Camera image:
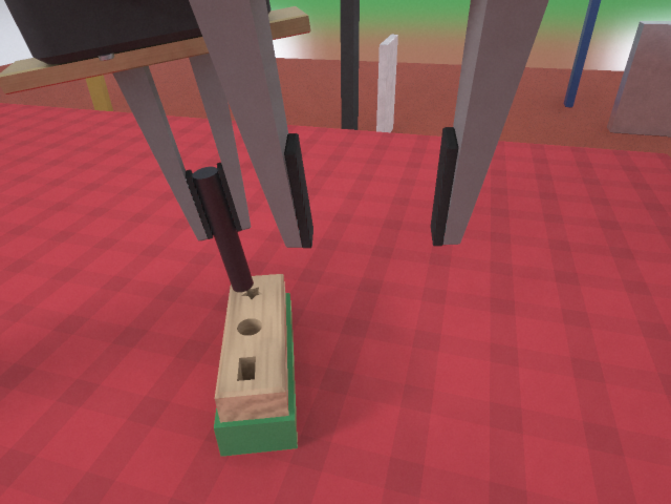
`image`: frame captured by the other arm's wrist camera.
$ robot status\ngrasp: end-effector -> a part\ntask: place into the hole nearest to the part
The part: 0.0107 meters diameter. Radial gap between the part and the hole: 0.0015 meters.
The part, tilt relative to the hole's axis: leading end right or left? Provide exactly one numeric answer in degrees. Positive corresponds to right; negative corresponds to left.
7

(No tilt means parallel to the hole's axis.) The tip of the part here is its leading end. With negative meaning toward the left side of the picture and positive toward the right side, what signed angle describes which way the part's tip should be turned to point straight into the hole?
-7°

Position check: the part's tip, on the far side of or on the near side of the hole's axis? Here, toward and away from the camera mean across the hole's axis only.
Near side

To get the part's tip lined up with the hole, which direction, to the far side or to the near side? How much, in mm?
Far side, 7 mm

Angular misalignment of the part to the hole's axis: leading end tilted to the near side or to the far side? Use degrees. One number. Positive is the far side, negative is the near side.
2
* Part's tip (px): (242, 285)
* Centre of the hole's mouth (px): (249, 326)
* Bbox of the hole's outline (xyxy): [237, 318, 262, 335]
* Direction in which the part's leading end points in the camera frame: [0.13, 0.79, 0.60]
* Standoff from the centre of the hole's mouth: 34 mm
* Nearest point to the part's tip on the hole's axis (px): (241, 276)
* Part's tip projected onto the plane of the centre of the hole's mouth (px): (250, 336)
